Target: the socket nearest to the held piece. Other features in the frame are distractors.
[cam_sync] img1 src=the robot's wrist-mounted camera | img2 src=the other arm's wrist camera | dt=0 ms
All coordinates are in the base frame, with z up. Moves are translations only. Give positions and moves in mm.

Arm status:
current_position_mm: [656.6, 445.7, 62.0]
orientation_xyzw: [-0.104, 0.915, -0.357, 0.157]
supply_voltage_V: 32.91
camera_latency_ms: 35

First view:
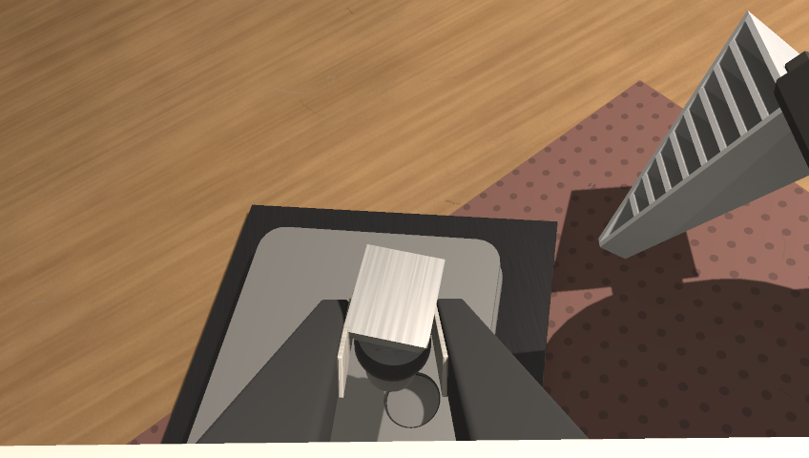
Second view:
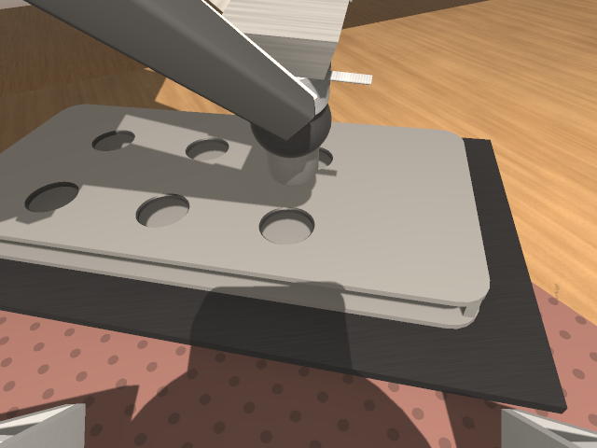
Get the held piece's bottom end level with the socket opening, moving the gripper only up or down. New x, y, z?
[656.6, 445.7, 42.2]
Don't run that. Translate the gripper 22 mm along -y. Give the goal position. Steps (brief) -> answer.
Now at [656.6, 445.7, 62.0]
Move by [0.0, -22.0, 0.0]
x: 656.6 + 0.0 = 656.6
y: 445.7 - 22.0 = 423.7
z: 62.0 + 0.0 = 62.0
=> [656.6, 423.7, 62.0]
